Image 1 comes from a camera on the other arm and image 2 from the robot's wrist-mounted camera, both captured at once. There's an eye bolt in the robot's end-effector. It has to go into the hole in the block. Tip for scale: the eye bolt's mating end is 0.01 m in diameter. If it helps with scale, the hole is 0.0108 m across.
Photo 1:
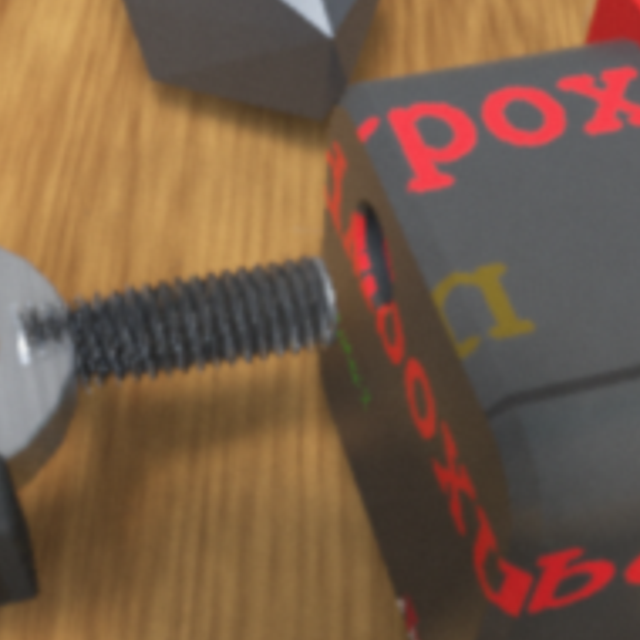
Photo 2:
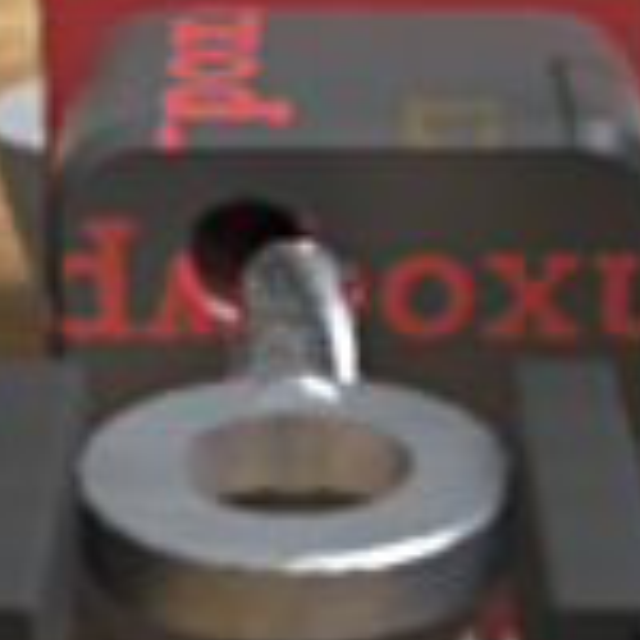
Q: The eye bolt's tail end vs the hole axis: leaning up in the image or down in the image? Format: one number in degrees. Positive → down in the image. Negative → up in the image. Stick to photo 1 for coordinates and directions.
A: -2
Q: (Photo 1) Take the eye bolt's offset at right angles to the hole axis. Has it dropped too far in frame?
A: Yes
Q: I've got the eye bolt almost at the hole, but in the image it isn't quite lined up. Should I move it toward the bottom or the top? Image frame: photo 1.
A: top
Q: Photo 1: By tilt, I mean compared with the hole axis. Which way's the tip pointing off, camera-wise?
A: Away from the camera.
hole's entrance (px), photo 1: (373, 257)
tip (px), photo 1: (323, 301)
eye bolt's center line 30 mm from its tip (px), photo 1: (22, 352)
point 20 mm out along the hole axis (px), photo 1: (184, 294)
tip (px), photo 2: (296, 292)
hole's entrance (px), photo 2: (248, 259)
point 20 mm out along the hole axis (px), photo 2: (243, 357)
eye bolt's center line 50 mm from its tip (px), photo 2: (294, 562)
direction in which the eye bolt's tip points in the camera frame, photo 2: [0.00, -0.41, 0.91]
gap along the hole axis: 7 mm
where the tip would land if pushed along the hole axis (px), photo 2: (296, 261)
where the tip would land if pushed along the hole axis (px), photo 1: (385, 289)
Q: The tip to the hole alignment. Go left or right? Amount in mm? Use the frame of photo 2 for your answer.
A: left, 4 mm
